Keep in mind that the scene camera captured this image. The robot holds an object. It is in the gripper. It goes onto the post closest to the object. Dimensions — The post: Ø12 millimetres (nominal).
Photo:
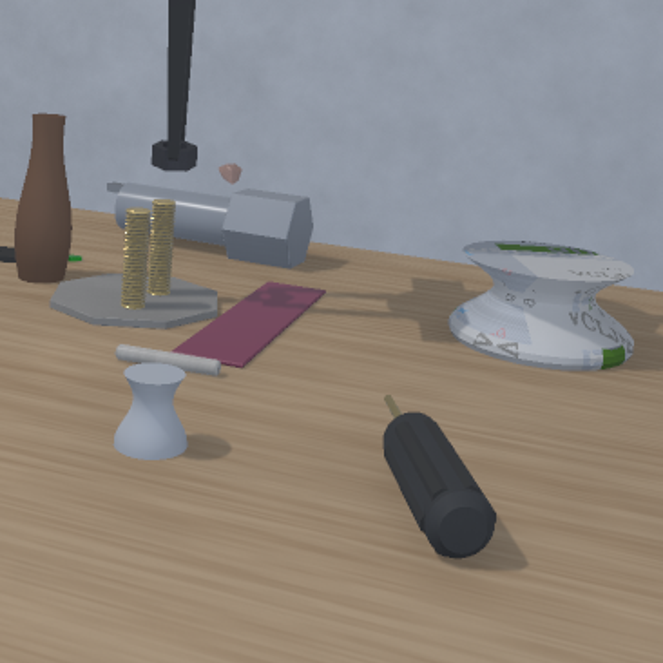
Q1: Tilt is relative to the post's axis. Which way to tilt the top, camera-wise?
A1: Away from the camera.

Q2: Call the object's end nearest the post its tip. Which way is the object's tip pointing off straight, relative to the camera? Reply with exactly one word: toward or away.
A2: away

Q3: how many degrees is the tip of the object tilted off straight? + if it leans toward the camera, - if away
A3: -8°

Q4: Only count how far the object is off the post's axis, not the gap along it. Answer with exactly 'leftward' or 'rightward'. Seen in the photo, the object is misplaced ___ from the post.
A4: rightward

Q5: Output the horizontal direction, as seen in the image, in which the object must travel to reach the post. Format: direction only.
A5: left
